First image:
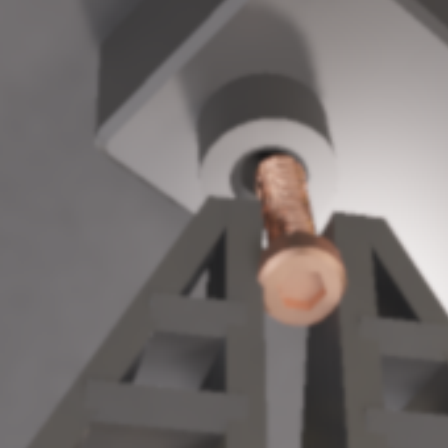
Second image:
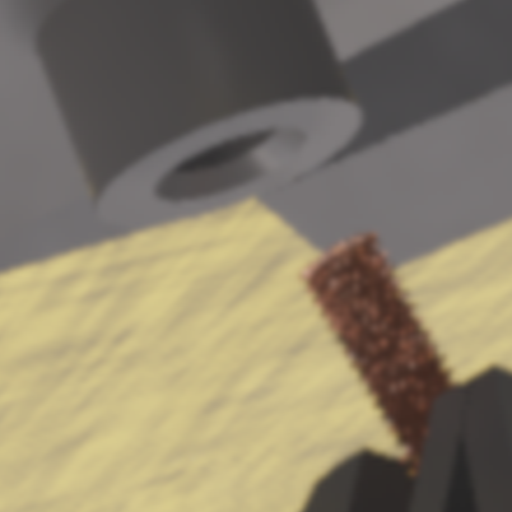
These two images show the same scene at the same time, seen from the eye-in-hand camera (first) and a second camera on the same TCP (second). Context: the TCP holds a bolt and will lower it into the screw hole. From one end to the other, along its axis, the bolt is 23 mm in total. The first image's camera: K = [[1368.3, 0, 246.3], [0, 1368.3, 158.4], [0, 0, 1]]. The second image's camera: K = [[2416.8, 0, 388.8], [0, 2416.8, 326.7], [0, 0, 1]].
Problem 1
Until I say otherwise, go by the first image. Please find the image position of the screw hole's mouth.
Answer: (269, 178)

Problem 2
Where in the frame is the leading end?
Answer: (279, 176)

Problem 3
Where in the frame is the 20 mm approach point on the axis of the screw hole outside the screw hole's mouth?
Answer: (286, 296)

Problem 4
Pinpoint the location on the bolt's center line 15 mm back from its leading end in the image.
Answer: (293, 245)

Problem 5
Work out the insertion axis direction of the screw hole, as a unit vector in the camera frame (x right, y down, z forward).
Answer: [-0.07, -0.55, 0.83]

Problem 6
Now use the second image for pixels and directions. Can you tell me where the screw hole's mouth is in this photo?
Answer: (230, 165)

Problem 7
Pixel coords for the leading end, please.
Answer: (336, 253)

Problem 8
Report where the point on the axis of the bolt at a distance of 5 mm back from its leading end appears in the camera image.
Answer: (382, 334)

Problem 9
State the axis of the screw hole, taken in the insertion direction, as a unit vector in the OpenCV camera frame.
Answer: [-0.36, -0.91, 0.21]

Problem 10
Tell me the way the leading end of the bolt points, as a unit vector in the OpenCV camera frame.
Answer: [-0.49, -0.86, 0.14]

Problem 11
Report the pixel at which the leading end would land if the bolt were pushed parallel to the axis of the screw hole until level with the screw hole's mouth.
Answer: (296, 154)

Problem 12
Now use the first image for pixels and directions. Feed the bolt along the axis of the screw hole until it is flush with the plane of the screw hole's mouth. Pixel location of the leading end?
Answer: (274, 144)

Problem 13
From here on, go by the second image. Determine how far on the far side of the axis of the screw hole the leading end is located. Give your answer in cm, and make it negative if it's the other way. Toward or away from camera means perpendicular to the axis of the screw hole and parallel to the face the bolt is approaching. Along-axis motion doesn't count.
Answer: +0.3

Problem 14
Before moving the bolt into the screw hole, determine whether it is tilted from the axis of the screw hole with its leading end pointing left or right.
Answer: left

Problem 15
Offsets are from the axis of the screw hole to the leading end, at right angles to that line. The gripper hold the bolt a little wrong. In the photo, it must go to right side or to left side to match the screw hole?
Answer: Left side

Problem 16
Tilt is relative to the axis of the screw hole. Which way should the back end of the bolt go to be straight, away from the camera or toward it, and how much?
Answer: Toward the camera, 4 degrees.
